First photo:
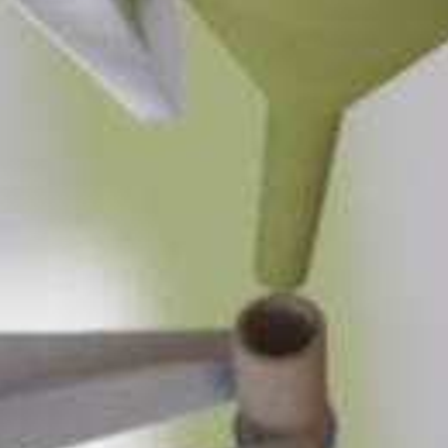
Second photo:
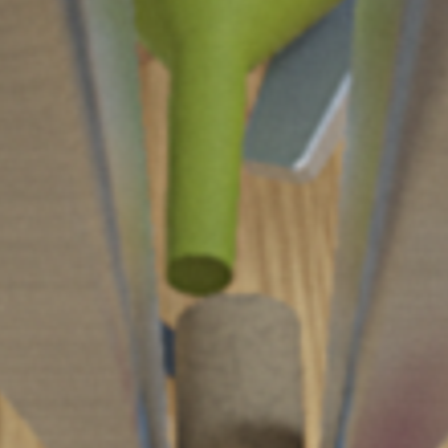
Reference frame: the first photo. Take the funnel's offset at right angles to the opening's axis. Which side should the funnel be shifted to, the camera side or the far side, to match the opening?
The camera side, 5.0 mm.

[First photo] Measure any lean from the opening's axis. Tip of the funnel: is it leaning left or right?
Left.

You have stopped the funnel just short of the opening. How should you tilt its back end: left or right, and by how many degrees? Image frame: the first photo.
Left, 8°
